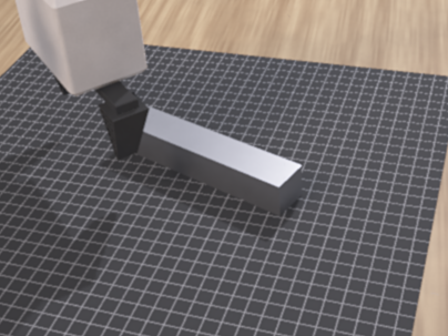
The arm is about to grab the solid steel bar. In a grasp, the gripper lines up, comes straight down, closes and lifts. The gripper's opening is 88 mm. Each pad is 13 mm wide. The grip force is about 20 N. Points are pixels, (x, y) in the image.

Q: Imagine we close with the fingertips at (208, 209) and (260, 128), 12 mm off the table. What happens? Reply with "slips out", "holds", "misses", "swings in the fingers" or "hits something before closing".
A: swings in the fingers
